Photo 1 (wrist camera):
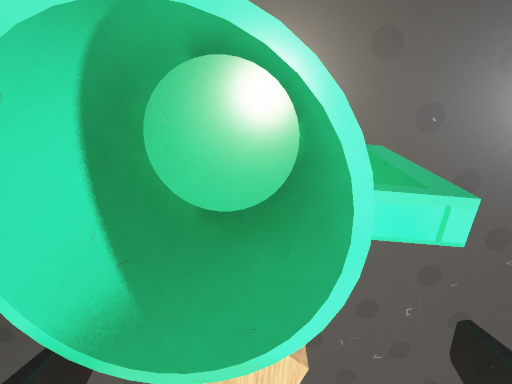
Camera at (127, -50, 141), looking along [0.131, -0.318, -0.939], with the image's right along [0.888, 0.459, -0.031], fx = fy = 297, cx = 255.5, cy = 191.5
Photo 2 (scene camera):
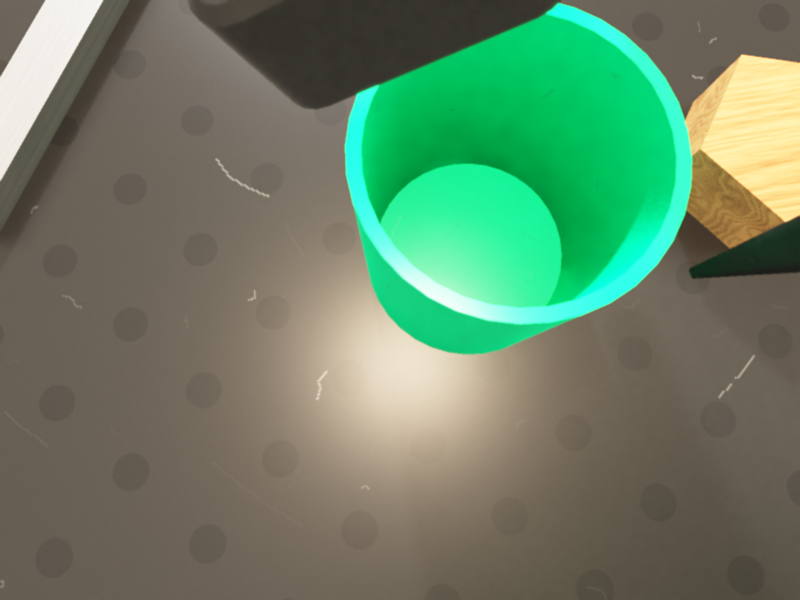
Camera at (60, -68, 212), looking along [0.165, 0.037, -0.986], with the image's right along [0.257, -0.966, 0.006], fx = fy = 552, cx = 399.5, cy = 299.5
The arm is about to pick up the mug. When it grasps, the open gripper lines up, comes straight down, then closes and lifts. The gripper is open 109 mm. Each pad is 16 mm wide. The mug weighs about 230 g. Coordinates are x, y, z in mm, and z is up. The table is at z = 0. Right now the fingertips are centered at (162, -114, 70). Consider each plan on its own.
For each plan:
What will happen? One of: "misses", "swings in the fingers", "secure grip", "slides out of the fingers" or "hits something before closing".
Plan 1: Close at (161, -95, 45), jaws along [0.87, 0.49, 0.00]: hits something before closing
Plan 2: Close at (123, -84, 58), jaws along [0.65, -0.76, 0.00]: secure grip
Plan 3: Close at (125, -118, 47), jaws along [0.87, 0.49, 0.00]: slides out of the fingers
